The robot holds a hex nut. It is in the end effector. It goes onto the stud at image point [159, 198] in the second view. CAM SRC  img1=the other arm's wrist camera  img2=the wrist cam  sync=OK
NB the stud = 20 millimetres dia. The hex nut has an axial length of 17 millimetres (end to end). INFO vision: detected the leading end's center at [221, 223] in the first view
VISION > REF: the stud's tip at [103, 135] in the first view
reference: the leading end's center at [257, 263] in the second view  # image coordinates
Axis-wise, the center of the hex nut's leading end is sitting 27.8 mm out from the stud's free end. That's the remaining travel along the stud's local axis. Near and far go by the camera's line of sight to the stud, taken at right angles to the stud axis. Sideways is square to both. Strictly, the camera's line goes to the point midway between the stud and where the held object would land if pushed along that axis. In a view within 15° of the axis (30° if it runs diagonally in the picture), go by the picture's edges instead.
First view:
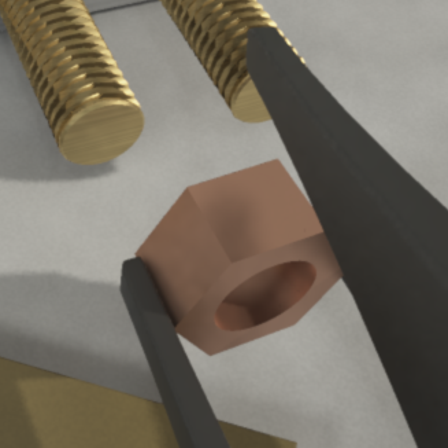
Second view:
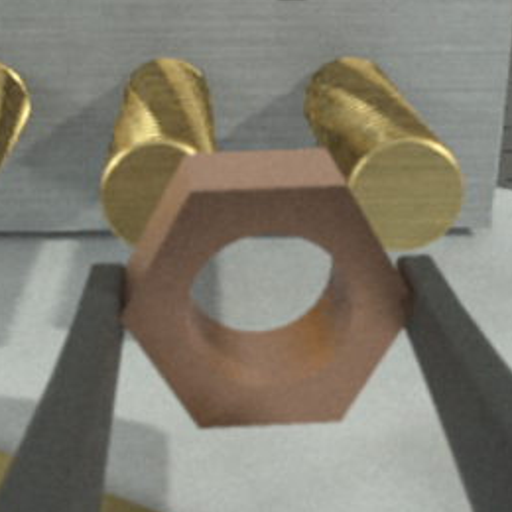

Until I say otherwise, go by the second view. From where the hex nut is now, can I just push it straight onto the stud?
No. Move the hex nut 14 mm left and 1 mm toward the camera. Then guide it straight on.
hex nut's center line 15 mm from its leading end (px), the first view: [260, 287]
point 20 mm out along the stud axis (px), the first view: [139, 209]
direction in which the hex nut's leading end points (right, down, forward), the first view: [-0.35, -0.66, 0.66]
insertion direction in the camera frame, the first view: [-0.32, -0.67, 0.67]
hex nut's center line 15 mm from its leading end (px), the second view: [268, 306]
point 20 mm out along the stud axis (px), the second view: [156, 240]
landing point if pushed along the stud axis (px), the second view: [246, 201]
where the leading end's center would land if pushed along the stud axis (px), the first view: [164, 122]
